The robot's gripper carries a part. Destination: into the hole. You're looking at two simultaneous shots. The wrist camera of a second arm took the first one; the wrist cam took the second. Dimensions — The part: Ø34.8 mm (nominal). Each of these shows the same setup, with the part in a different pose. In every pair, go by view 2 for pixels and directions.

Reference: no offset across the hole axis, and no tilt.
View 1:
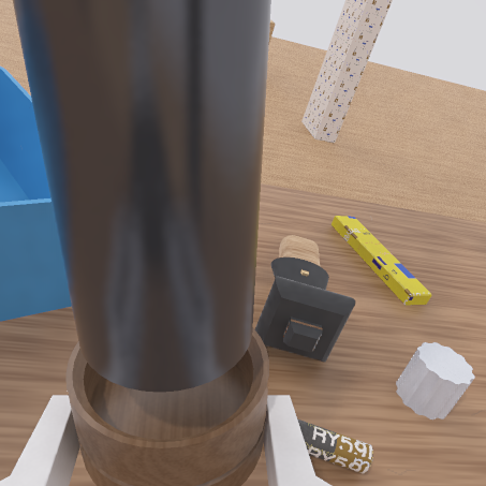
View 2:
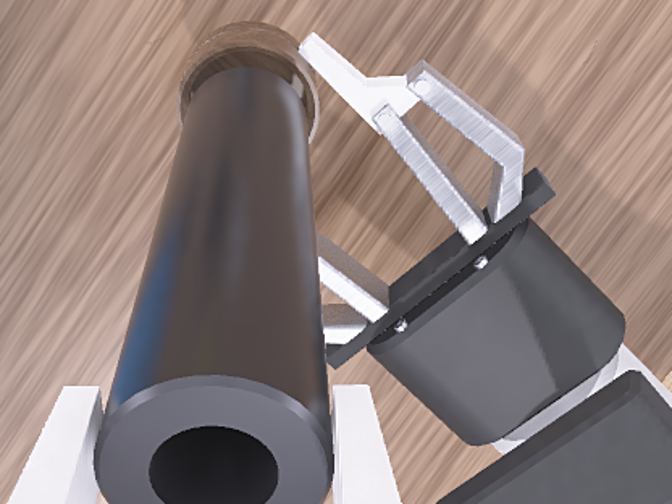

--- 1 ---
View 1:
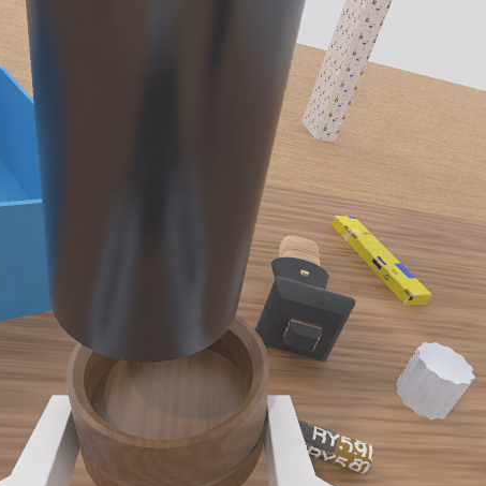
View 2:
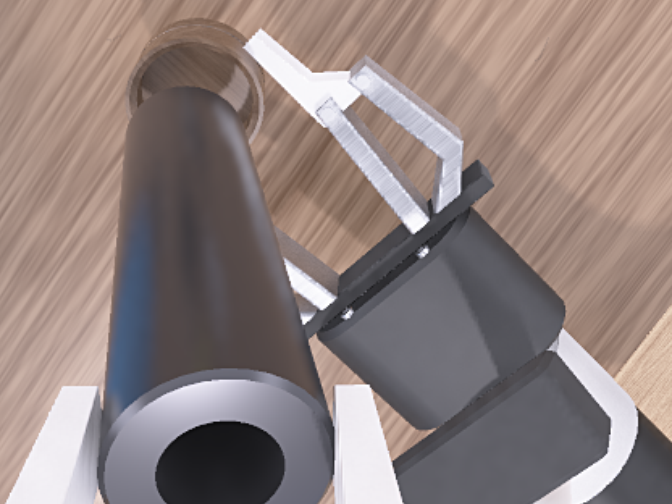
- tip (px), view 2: (186, 144)
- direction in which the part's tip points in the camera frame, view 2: [-0.16, -0.42, 0.90]
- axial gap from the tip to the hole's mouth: 21.3 mm

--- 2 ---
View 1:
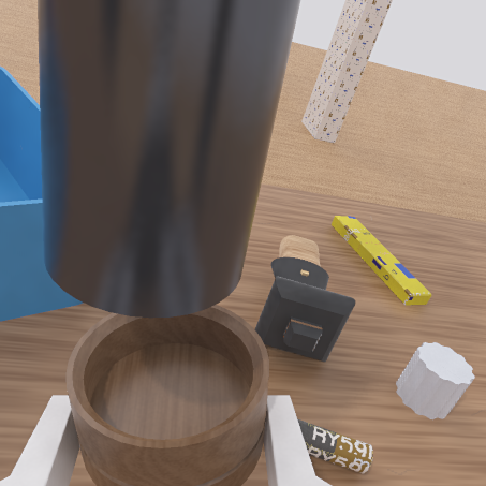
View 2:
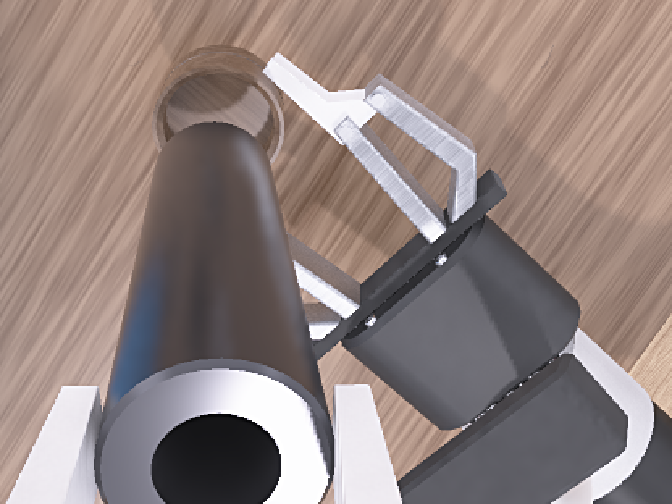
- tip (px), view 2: (213, 178)
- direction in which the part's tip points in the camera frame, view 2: [-0.10, -0.34, 0.94]
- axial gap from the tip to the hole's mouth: 29.3 mm
